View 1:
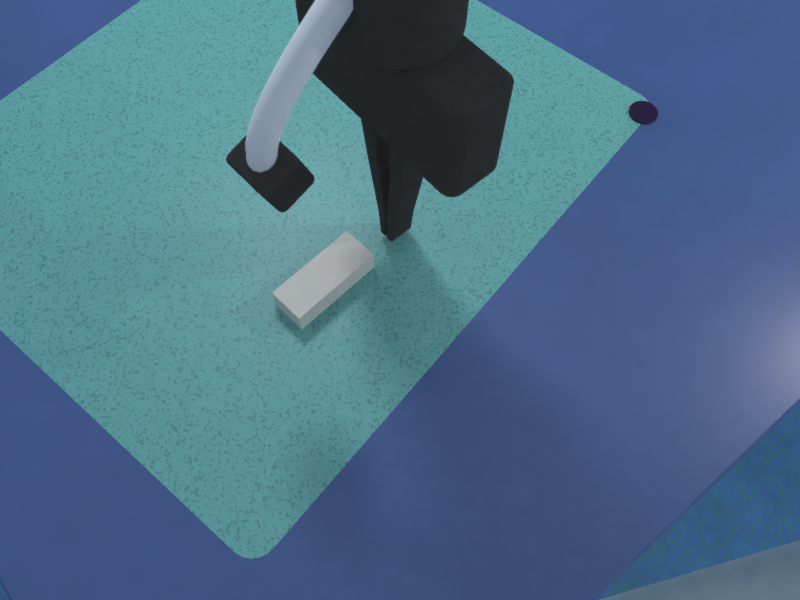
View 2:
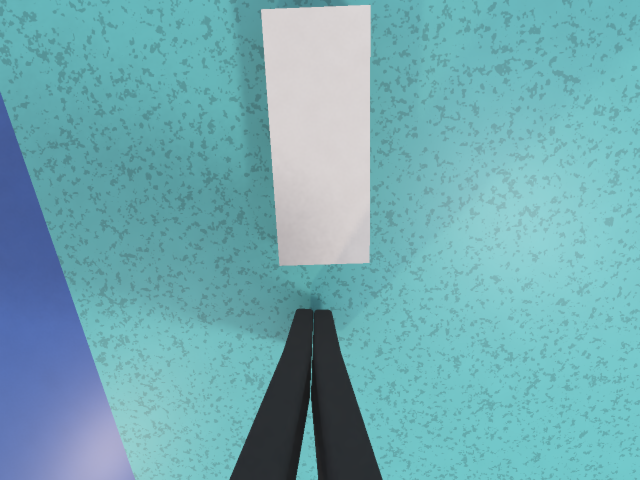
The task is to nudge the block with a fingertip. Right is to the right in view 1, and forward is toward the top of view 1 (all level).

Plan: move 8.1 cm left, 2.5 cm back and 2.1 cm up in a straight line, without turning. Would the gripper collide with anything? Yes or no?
Yes
